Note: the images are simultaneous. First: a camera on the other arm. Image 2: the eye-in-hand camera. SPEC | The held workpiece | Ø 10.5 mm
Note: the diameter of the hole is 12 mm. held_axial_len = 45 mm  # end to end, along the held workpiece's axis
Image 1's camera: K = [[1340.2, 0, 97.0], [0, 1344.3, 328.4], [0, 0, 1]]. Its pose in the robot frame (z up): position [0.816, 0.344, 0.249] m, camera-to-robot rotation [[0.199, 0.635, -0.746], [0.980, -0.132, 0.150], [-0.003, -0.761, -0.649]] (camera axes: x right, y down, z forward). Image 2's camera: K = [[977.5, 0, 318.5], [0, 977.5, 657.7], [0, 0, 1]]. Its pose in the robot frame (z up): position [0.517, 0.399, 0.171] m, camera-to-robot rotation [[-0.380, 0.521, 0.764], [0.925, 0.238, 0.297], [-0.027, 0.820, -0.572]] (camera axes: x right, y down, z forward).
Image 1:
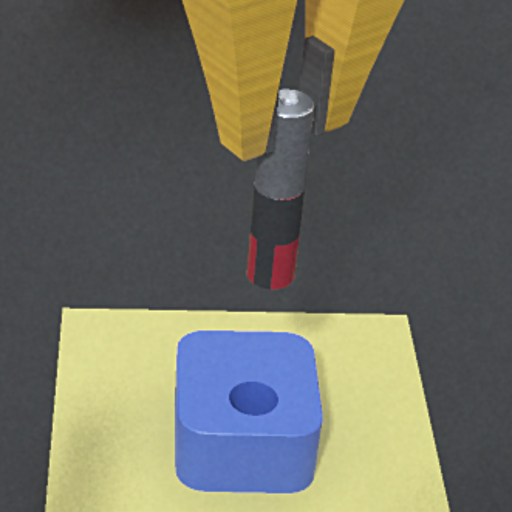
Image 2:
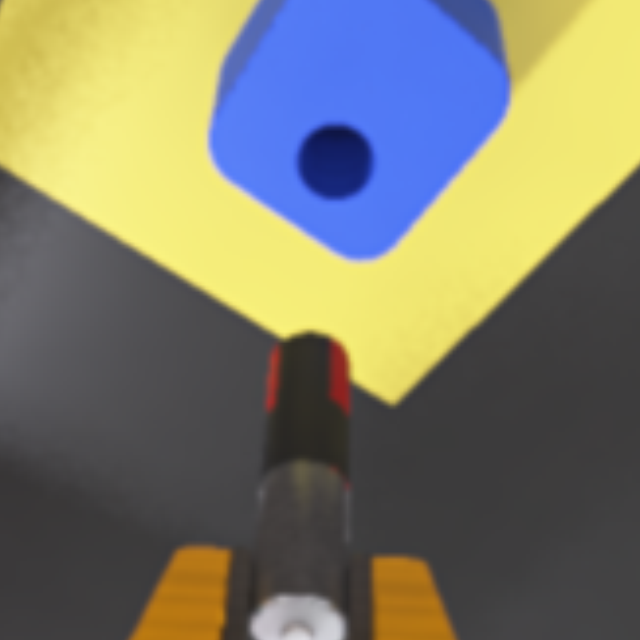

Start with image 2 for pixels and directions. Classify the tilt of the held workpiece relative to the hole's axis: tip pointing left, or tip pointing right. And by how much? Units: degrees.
0 degrees
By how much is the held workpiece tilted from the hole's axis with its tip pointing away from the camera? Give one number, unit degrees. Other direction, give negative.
0
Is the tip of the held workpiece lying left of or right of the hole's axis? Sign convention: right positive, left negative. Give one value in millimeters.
-2.3
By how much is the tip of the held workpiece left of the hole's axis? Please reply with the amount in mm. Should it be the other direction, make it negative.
2.3
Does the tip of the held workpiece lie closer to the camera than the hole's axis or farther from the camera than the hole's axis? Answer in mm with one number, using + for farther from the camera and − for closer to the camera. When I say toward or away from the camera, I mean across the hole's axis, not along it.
4.3
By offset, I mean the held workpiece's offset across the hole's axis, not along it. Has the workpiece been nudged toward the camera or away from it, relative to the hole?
Away from it
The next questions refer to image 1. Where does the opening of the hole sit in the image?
[253, 398]
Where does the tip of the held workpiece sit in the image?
[270, 275]
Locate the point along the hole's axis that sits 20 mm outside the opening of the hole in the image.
[259, 335]
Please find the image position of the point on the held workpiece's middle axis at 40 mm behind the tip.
[286, 118]
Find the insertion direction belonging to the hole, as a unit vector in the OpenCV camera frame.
[0.00, 0.76, 0.65]
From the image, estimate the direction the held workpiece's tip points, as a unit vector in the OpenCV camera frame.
[0.00, 0.76, 0.65]
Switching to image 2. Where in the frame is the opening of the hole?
[335, 163]
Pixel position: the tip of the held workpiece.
[310, 362]
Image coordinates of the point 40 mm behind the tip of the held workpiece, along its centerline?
[299, 600]
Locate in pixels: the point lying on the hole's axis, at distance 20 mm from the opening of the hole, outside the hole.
[333, 238]
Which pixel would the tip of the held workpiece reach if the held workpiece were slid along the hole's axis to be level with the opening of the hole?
[319, 189]
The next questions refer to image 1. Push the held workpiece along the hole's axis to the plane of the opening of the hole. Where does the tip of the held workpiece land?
[256, 412]
